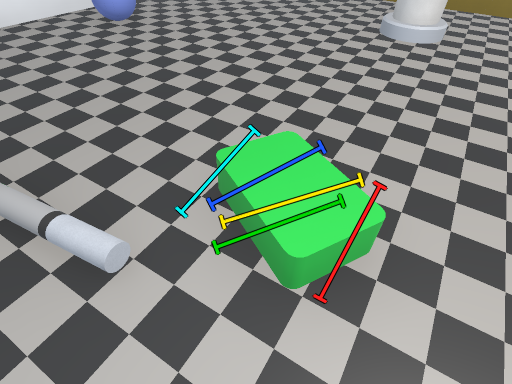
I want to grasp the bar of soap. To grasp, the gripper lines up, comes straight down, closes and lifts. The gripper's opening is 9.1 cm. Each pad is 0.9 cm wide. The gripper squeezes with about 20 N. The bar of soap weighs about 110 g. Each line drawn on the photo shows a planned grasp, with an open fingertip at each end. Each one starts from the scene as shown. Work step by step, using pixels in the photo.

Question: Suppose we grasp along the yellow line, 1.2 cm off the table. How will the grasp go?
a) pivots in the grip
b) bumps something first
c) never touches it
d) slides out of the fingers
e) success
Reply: Open fingertips: (222, 222) and (360, 179)
Way in: clear.
The fingers overlap it by 1.4 cm from their tips.
Width at the pads: 5.7 cm
Once gripped, the pads press on it head-on.
Weight: about 110 g
Center of mass: (290, 197), 0.2 cm horizontally from the middle of where it's gripped
The pads can hold that.
Answer: e

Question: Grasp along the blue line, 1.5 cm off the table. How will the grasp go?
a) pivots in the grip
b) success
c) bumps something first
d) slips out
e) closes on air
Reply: Open fingertips: (211, 204) and (321, 147)
Way in: clear.
The fingers overlap it by 1.2 cm from their tips.
Width at the pads: 5.9 cm
Once gripped, the pads press on it about 10° from head-on.
Weight: about 110 g
Center of mass: (290, 197), 2.3 cm horizontally from the middle of where it's gripped
The pads can hold that.
Answer: b
